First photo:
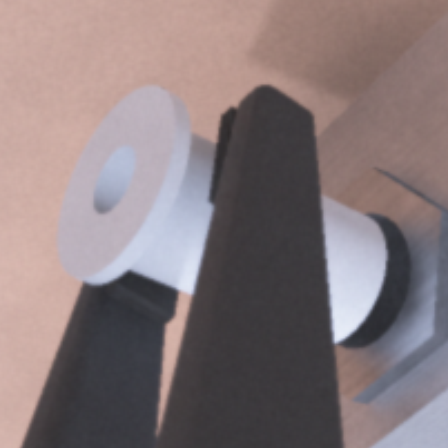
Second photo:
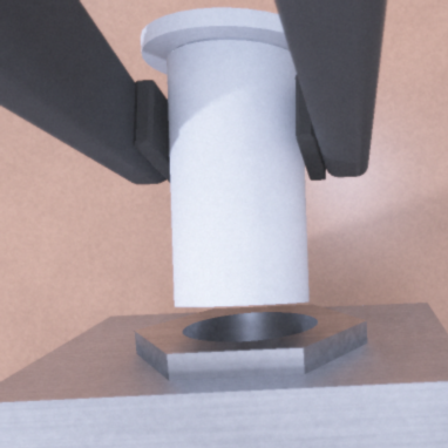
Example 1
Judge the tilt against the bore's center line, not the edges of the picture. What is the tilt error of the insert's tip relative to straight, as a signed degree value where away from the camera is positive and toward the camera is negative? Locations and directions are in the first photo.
-6°
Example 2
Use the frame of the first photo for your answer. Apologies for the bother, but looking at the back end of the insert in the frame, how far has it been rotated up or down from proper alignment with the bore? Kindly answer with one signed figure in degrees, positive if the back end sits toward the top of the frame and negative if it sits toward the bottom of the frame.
+7°
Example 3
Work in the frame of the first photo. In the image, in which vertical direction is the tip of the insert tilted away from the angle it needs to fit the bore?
Down
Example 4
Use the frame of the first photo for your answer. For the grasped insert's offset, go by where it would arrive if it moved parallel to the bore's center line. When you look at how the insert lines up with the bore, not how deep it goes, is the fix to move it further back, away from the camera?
No
